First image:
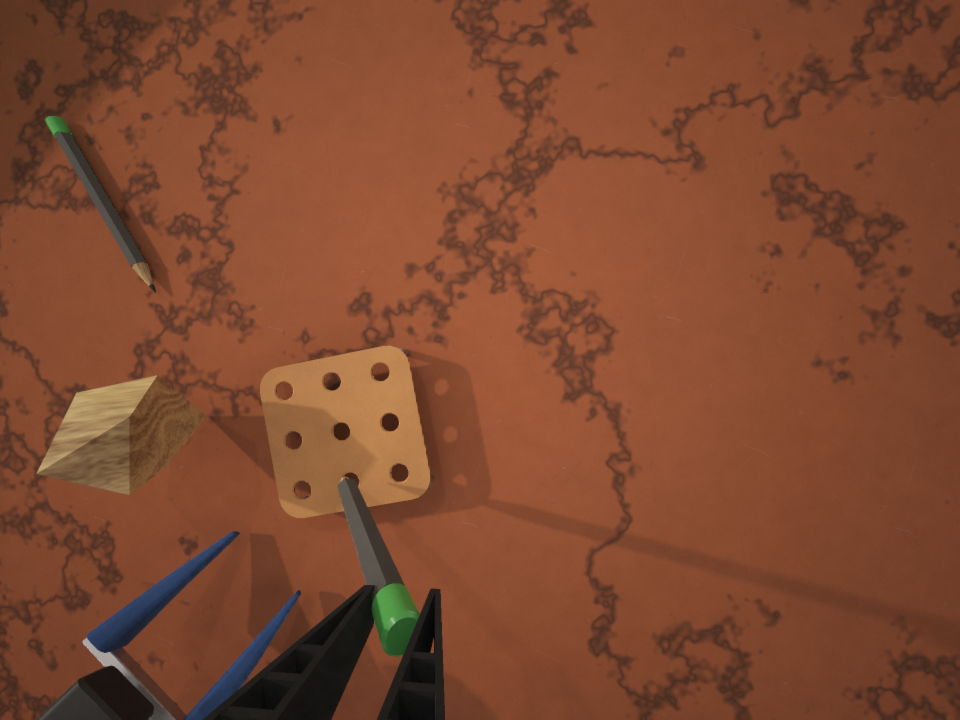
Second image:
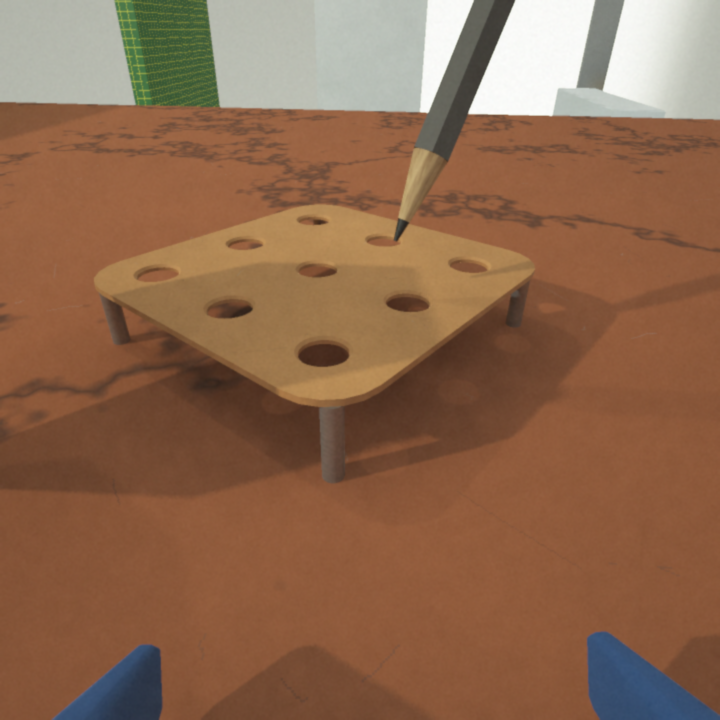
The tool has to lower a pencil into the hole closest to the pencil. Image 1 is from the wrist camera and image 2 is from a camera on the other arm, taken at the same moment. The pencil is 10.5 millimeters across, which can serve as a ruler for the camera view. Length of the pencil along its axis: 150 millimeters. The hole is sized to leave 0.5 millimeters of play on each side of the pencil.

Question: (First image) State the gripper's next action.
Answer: Swing the pencil's rear end 30° left, pivoting on its leading end. Shift the pencil 1.5 mm left and 7.5 mm down in the image. Then guide it straight in.
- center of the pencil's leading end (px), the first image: (343, 476)
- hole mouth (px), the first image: (350, 482)
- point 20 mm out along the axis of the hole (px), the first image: (335, 492)
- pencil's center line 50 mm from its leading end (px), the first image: (353, 503)
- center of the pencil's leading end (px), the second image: (395, 241)
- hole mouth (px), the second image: (408, 300)
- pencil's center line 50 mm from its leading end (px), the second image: (477, 42)
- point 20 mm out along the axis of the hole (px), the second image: (413, 225)
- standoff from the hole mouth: 13.6 mm
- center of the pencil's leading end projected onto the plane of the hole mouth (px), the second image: (392, 289)
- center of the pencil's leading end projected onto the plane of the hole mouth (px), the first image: (352, 470)
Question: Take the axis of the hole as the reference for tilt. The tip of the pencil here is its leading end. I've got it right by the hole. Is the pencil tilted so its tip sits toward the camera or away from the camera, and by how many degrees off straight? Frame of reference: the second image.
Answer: Tip toward the camera, 23°
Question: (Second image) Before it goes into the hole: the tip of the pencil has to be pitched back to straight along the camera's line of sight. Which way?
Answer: Away from the lens
